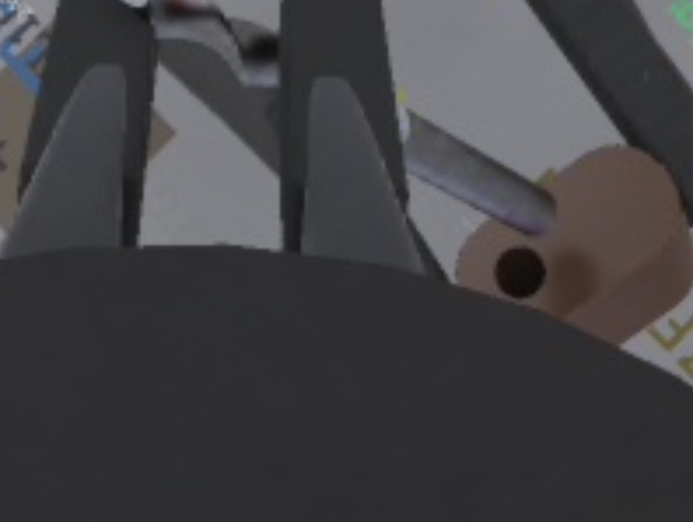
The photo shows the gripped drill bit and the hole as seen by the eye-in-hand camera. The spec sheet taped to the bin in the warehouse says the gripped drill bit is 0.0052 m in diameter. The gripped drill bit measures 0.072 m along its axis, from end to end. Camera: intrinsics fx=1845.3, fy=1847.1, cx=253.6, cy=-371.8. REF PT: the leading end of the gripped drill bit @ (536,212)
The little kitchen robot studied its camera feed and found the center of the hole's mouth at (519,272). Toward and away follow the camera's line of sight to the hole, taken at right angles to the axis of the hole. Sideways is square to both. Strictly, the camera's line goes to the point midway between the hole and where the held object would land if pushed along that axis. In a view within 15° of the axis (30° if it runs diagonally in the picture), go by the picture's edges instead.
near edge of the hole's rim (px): (532,295)
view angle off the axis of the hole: 19°
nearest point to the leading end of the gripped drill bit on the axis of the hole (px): (505,248)
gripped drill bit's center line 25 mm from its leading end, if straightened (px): (493,128)
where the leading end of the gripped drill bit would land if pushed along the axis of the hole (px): (549,238)
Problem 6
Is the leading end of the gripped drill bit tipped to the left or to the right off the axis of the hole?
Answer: right
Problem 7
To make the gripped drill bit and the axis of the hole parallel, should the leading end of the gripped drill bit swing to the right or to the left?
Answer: left
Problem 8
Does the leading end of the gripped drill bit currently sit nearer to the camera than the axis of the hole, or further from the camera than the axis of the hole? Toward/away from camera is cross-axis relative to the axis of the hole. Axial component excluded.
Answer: further
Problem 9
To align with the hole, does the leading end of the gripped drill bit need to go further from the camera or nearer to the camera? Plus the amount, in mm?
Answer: 2 mm nearer
